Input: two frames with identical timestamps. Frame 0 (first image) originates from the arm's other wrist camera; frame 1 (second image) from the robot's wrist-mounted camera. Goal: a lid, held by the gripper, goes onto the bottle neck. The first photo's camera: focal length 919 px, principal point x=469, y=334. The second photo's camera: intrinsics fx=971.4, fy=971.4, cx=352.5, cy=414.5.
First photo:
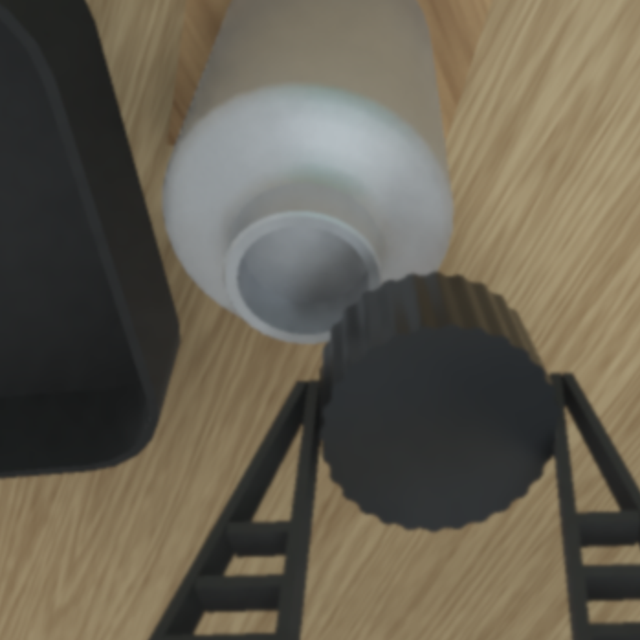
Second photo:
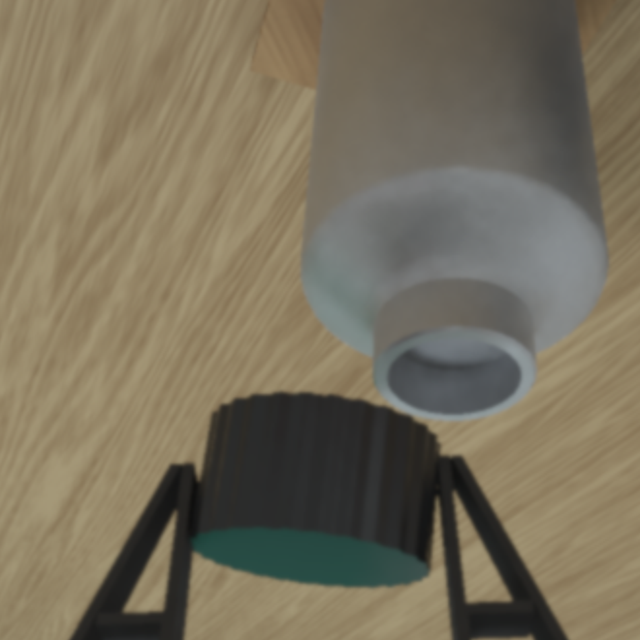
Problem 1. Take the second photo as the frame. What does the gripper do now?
Swing the lid's tail end 4 degrees right and 11 degrees to the near side, pivoting on its leading end. Move the lid 18.2 mm right and 7.1 mm to the far side. Then push it straight on.
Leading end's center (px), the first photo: x=428, y=371
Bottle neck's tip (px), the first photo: x=303, y=282
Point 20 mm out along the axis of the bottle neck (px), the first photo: x=294, y=364
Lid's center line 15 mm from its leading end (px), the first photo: x=440, y=425
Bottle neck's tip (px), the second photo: x=453, y=378
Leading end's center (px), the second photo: x=325, y=437
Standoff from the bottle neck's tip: 15.0 mm
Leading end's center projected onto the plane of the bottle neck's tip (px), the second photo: x=331, y=348
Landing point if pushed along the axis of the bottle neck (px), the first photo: x=423, y=311
